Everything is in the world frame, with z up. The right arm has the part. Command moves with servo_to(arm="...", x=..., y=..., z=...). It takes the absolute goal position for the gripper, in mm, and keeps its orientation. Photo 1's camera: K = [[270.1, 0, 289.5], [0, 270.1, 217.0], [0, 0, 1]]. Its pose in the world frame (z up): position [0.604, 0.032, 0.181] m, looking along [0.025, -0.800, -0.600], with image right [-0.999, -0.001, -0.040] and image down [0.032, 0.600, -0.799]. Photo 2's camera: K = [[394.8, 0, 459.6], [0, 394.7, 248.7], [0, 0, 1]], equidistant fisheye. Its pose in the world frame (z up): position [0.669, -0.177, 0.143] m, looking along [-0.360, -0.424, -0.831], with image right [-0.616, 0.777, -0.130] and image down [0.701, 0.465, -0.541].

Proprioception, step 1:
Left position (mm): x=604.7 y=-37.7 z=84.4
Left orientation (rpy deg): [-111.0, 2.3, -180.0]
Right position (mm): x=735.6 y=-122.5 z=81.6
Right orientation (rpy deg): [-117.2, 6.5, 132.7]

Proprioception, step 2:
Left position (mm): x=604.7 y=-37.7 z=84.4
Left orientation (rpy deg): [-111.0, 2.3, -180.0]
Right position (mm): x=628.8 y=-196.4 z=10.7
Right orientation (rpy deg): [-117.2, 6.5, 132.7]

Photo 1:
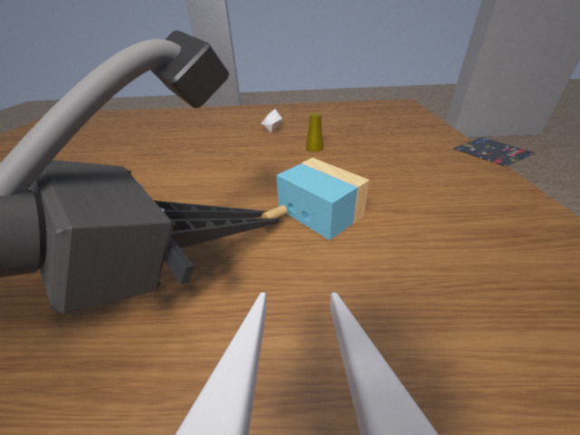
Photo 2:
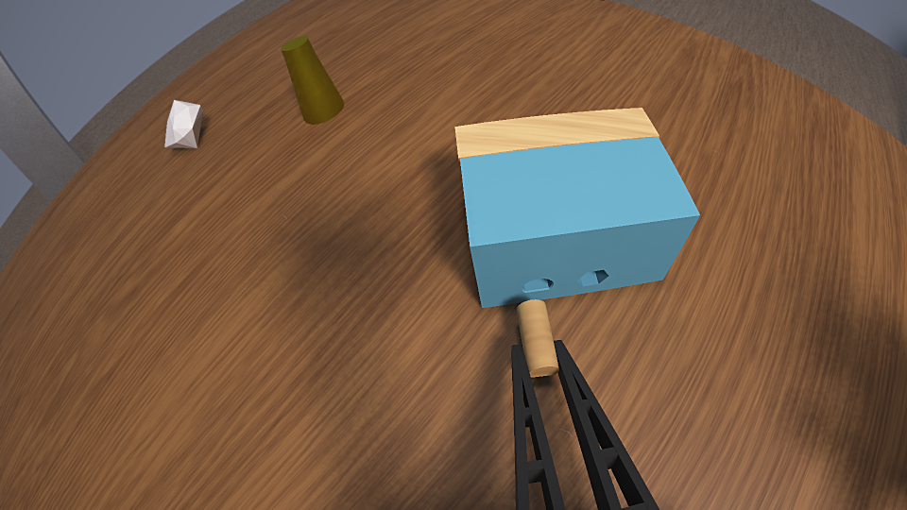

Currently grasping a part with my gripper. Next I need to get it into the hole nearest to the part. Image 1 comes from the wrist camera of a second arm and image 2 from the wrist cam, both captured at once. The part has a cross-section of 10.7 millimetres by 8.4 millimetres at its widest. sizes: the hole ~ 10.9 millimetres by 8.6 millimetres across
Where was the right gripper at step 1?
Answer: x=735.6 y=-122.5 z=81.6

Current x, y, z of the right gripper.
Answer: x=628.8 y=-196.4 z=10.7
